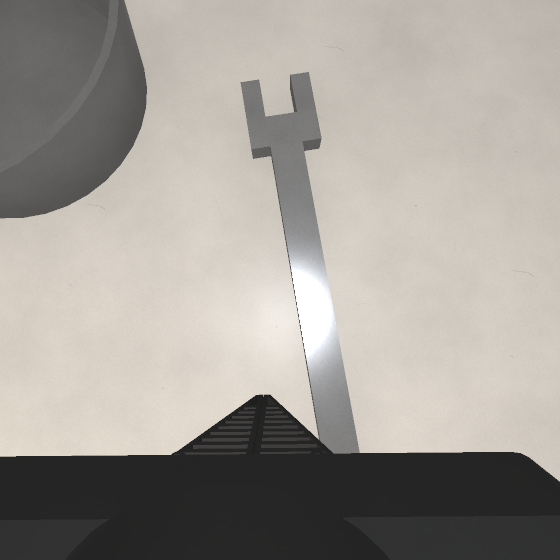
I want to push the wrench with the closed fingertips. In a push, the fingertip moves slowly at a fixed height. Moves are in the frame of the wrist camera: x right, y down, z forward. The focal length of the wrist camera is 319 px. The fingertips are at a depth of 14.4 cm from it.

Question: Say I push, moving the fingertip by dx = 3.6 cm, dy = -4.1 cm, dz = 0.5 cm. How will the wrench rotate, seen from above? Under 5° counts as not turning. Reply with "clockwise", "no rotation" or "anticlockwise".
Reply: anticlockwise

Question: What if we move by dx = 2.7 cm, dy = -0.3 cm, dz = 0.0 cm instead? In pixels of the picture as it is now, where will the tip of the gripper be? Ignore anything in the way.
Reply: (323, 395)
